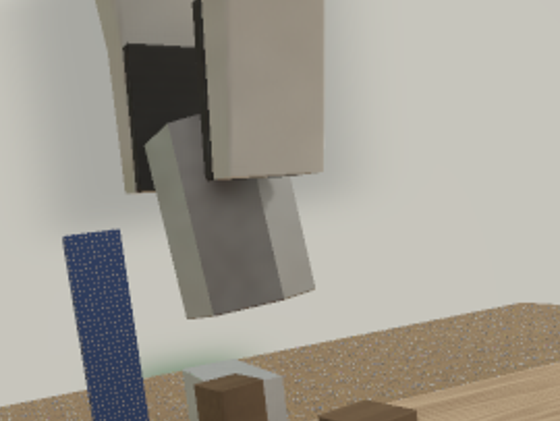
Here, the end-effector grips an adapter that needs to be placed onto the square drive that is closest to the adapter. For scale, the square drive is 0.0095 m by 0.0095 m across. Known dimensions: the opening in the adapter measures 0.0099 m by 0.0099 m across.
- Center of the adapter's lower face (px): [250, 305]
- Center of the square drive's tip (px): [227, 382]
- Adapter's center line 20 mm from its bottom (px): [224, 195]
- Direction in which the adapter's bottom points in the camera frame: [0.24, 0.97, 0.07]
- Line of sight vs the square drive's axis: 77°
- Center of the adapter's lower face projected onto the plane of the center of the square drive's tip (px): [259, 376]
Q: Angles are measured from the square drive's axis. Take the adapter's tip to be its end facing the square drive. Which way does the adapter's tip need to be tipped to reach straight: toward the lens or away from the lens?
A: Away from the lens, by 4°.
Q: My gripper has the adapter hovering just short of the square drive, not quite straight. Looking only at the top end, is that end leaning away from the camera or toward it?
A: Away from the camera.
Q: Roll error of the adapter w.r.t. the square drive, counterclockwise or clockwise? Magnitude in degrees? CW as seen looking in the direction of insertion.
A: Counterclockwise, 24°
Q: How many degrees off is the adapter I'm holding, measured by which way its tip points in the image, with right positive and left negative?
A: 6°
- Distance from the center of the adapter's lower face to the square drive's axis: 6 mm
